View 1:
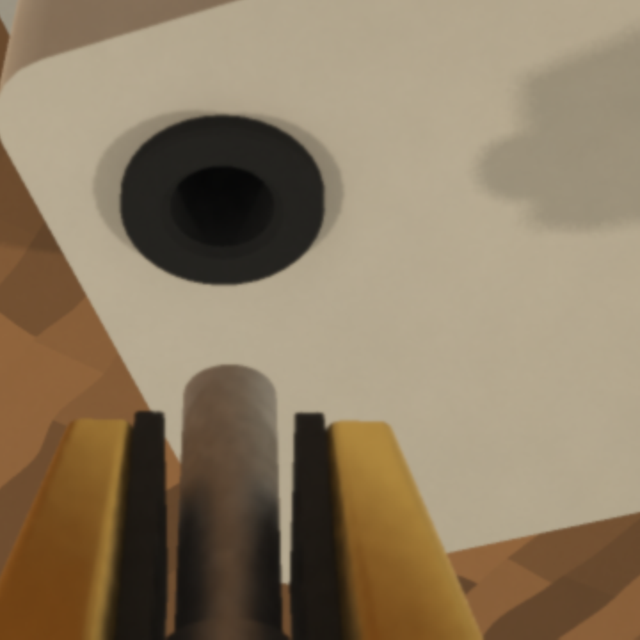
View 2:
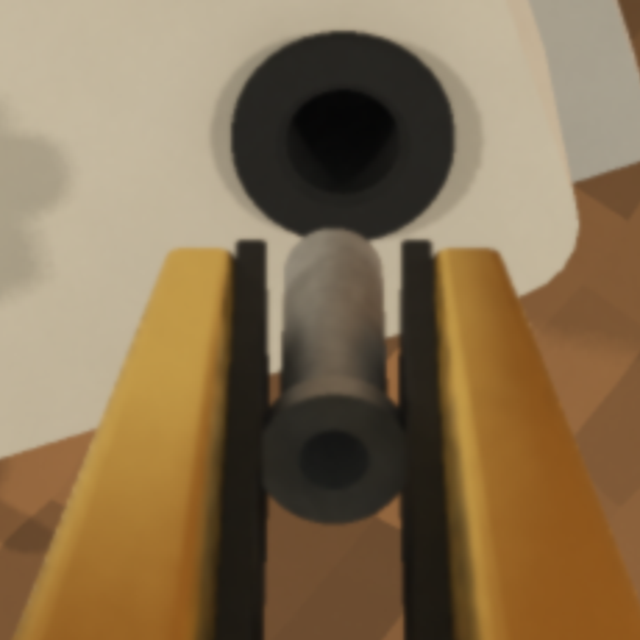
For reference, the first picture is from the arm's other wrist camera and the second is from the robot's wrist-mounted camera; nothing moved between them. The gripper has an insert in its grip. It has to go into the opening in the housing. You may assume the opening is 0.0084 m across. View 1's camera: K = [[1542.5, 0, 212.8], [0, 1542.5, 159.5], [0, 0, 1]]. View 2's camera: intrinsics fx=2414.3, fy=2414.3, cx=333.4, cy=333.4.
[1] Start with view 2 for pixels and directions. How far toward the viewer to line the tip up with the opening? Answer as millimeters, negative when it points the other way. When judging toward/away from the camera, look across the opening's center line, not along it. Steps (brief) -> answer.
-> View 2: tip at (333, 273), opening at (342, 146)
View 1: tip at (229, 397), opening at (222, 212)
Let g be the gap along the axis, d the offset away from view 2's camera, and s the offset to the right in view 2
s ≈ -0.7 mm
In view 2 it looks 8.3 mm out along the axis: 0.41 g + 0.91 d = 8.3
In view 1 it looks 12.8 mm out along the axis: 0.64 g - 0.77 d + 0.01 s = 12.8
Solving: g = 20.1 mm, d = 0.1 mm
Final answer: 0.1
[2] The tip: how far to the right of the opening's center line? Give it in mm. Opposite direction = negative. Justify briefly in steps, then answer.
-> Tip at (333, 273), opening at (342, 146)
Gap along the axis ≈ 20.0 mm
Pushed straight in, it lands at (333, 146)
Its miss has a component of 9.4 px to the left
Scale that way ≈ 13.75 px/mm
Offset = 9.4 / 13.75 = 0.7 mm
Final answer: -0.7
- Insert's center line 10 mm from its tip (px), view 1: (229, 511)
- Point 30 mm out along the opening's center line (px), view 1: (218, 511)
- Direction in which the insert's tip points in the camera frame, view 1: [0.01, -0.61, 0.79]
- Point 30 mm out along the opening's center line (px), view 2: (344, 346)
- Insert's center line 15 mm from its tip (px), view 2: (333, 388)
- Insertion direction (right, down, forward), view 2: [0.00, -0.48, 0.88]
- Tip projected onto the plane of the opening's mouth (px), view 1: (230, 212)
